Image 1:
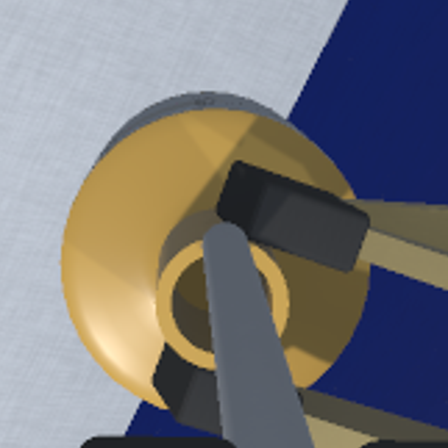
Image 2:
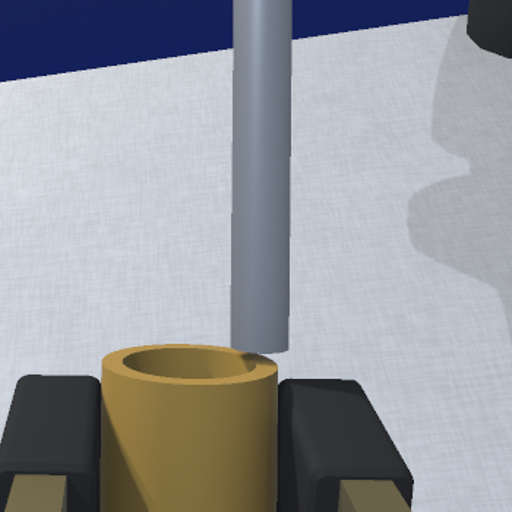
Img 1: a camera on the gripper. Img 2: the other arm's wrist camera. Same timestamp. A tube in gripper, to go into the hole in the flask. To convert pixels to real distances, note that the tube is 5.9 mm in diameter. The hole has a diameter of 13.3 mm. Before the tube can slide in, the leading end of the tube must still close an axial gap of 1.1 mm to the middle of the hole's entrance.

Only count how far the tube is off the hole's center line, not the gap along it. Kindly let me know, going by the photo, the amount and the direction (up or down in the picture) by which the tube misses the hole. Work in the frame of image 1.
Up, 7.7 mm
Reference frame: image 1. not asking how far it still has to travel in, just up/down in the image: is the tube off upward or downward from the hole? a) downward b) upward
b
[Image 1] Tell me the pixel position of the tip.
x=225, y=245
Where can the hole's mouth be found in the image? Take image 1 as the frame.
x=222, y=303
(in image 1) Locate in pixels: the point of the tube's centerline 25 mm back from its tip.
x=231, y=276
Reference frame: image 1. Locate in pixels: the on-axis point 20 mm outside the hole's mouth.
x=226, y=334
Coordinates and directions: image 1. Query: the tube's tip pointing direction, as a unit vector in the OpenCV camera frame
[-0.01, 0.01, 1.00]
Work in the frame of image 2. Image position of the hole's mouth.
x=188, y=362
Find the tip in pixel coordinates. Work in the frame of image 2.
x=259, y=347
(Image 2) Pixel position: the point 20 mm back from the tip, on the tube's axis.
x=261, y=151
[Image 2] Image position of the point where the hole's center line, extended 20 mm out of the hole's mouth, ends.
x=191, y=160
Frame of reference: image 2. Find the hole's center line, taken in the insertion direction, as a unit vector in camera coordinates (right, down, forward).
[-0.01, 1.00, -0.02]
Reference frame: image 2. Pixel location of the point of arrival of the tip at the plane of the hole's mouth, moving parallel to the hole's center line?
x=259, y=357
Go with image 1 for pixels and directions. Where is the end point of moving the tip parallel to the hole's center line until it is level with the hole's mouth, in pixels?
x=224, y=244
